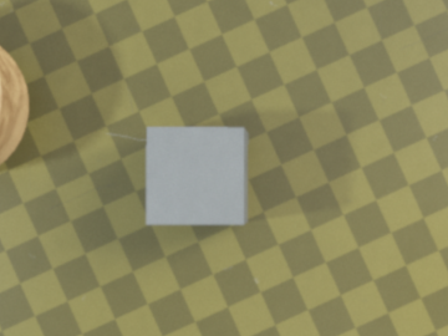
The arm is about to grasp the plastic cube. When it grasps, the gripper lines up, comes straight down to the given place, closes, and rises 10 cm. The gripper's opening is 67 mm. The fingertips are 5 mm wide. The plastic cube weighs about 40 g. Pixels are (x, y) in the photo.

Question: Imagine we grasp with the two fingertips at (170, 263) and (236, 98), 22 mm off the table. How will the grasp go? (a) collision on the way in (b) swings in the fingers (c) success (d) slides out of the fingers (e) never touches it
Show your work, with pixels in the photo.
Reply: Way in: clear.
The fingers overlap it by 14 mm from their tips.
Width at the pads: 39 mm
Once gripped, the pads press on it about 20° from head-on.
Weight: about 40 g
Center of mass: (199, 176), 3 mm horizontally from the middle of where it's gripped
The pads can hold that.
Answer: c
